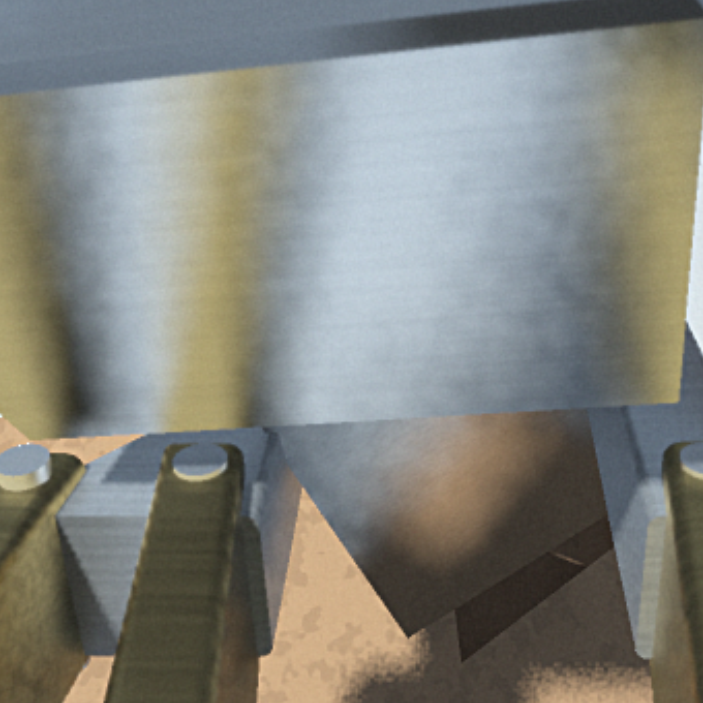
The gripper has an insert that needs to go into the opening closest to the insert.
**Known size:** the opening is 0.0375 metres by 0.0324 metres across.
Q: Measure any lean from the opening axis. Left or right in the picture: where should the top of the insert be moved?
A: Right

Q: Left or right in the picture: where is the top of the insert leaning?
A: Left

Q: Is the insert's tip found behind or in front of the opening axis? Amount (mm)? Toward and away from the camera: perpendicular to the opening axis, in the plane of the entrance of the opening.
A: 1.4 mm in front

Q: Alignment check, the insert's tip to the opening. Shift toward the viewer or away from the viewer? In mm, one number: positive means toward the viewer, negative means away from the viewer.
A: -1.4

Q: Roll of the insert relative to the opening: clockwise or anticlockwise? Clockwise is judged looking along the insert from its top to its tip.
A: clockwise

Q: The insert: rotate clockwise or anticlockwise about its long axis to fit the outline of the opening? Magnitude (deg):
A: 7° anticlockwise

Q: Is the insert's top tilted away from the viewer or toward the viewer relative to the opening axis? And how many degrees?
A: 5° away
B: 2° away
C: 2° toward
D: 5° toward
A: C

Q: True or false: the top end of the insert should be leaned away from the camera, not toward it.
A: True

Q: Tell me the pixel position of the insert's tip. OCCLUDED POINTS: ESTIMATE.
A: (477, 518)

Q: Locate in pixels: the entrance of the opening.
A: (511, 541)

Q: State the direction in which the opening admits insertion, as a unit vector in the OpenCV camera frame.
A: [0.04, 0.52, 0.85]

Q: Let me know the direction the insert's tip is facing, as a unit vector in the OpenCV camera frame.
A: [0.17, 0.50, 0.85]

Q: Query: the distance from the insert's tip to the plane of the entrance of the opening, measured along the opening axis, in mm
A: 12.7

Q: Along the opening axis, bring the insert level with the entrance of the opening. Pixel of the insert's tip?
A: (475, 545)

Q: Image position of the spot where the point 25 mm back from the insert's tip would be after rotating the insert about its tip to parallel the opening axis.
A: (480, 455)
